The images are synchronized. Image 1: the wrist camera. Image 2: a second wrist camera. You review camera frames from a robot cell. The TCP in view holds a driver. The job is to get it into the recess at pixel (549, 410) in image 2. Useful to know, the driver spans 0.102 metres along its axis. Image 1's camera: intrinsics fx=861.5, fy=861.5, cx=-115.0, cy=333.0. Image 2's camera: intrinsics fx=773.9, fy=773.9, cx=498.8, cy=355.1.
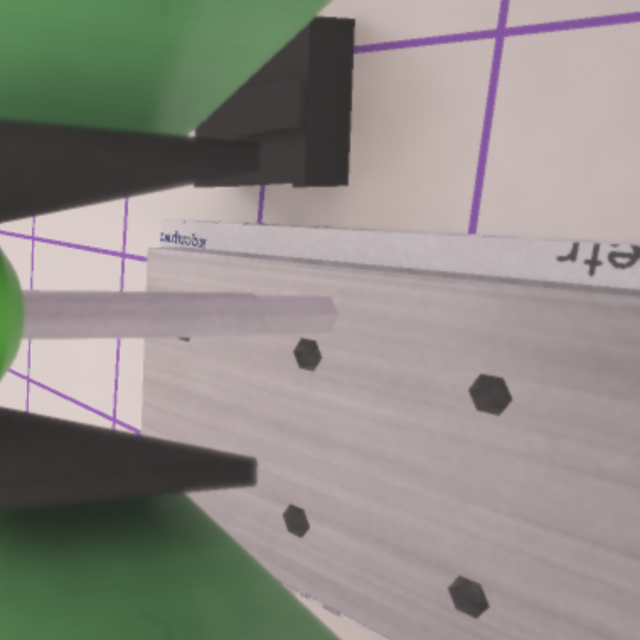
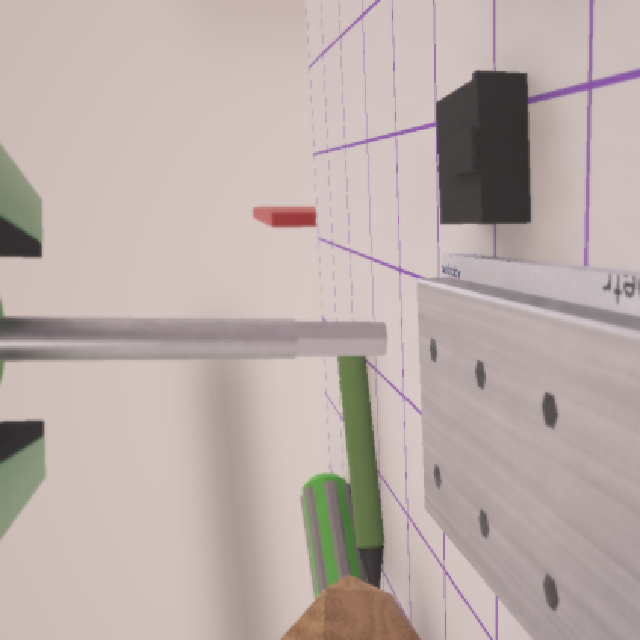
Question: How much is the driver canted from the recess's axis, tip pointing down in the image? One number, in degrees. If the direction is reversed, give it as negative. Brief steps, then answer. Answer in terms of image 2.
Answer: Tip at (384, 338)
30 mm back along its center line: (90, 338)
If it were straight, that would be at (91, 360)
The difference has a component of 21.6 px up in the image
At about 9.9 px/mm, that's 21.6 / 9.9 = 2.2 mm
Its back end leans asin(2.2 / 30) = 4° that way, so its tip points down in the image
So: 4
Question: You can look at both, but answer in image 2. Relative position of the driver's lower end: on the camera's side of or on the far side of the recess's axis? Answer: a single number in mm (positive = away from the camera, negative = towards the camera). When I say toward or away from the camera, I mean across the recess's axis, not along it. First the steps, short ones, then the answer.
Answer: Image 2: tip at (384, 338), recess at (549, 410)
Image 1: tip at (322, 314), recess at (489, 394)
Let g be the gap along the axis, d the offset away from image 2's camera, and s the offset downward in image 2
s ≈ -10.2 mm
In image 2 it looks 17.9 mm out along the axis: 0.91 g + 0.41 d + 0.02 s = 17.9
In image 1 it looks 12.0 mm out along the axis: 0.57 g + 0.81 d + 0.14 s = 12.0
Solving: g = 18.2 mm, d = 3.8 mm
So: 3.8
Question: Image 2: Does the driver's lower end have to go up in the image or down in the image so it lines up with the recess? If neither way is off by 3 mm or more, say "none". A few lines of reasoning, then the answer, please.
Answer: Tip at (384, 338), recess at (549, 410)
Gap along the axis ≈ 18.2 mm
Pushed straight in, it lands at (529, 328)
Its miss has a component of 84.0 px up in the image
Scale that way ≈ 8.27 px/mm
Offset = 84.0 / 8.27 = 10.2 mm
So: Down
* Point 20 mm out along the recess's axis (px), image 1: (351, 416)
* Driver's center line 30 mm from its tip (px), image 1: (75, 314)
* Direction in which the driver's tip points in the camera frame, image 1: [0.93, -0.01, 0.36]
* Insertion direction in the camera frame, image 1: [0.93, -0.08, 0.36]
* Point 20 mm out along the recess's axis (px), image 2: (383, 429)
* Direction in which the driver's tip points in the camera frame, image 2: [0.93, -0.01, 0.36]
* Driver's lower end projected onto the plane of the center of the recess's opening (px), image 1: (445, 302)
